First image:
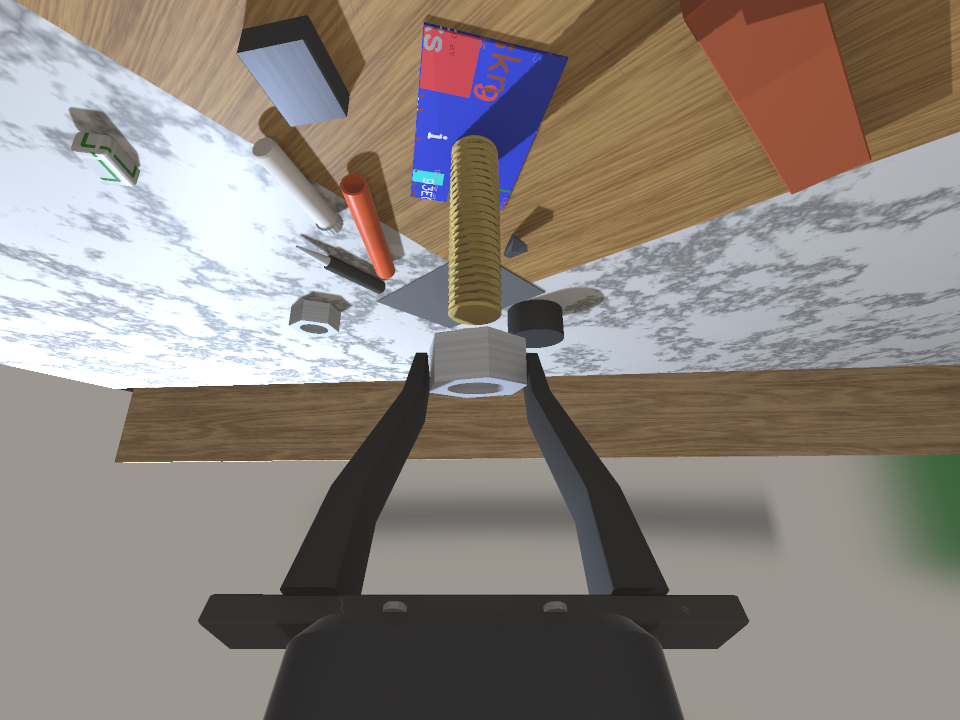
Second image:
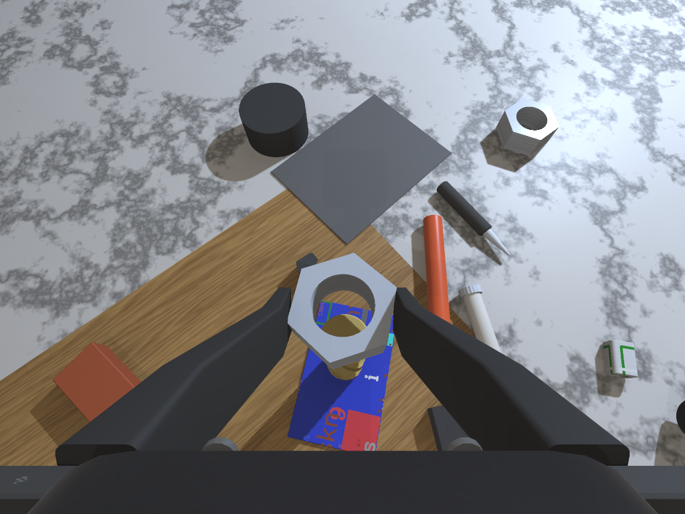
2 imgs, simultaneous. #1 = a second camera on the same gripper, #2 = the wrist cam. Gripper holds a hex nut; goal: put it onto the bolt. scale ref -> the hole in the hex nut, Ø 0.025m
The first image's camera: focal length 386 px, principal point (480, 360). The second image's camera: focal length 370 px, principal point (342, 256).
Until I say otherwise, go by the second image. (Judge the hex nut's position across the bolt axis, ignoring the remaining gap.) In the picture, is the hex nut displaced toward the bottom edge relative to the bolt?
No
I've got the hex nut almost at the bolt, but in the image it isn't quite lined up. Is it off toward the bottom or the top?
top
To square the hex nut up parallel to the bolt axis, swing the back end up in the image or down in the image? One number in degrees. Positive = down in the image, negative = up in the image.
1
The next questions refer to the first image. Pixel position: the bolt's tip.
(474, 315)
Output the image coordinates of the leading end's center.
(475, 343)
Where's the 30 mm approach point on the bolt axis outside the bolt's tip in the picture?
(475, 383)
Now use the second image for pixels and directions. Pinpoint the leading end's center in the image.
(343, 317)
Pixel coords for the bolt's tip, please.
(344, 338)
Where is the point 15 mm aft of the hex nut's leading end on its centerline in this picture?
(342, 308)
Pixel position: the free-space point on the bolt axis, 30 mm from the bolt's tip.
(344, 324)
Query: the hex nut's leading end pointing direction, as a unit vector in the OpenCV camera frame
[0.02, 0.40, 0.92]
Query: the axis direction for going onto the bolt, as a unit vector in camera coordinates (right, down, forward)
[0.01, 0.38, 0.92]
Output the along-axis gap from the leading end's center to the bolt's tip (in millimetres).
10.1
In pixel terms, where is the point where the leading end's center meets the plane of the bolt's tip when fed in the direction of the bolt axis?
(343, 322)
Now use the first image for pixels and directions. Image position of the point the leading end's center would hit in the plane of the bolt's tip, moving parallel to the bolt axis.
(475, 322)
